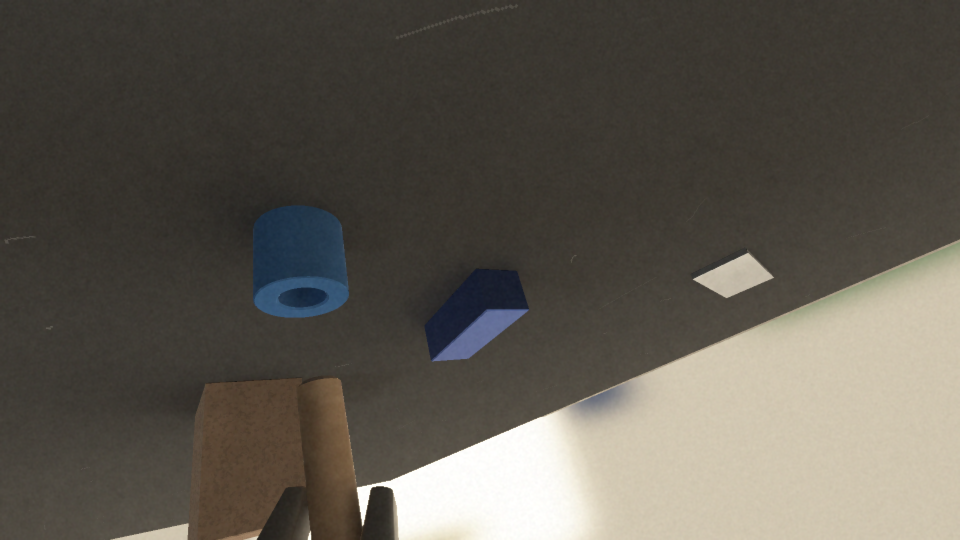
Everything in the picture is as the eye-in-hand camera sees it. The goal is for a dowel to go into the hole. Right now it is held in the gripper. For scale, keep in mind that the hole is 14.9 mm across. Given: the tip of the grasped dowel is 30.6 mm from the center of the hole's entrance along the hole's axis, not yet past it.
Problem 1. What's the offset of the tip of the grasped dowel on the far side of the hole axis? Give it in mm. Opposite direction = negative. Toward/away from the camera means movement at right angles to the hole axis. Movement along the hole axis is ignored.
-8.1
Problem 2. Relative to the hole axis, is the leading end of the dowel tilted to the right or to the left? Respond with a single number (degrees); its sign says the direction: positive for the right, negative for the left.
-3
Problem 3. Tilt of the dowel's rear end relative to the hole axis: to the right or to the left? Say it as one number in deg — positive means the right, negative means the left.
3
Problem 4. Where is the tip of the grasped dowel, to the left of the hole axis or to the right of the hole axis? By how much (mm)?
2.9 mm right
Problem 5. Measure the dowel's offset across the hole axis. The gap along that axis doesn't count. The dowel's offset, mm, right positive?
2.9 mm
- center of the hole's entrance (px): (303, 299)
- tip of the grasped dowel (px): (318, 381)
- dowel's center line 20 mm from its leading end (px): (327, 454)
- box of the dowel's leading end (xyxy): [300, 375, 335, 387]
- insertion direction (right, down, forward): [-0.23, -0.86, 0.45]
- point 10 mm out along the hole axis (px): (304, 327)
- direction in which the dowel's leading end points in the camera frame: [-0.29, -0.85, 0.44]
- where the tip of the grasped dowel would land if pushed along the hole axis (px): (312, 287)
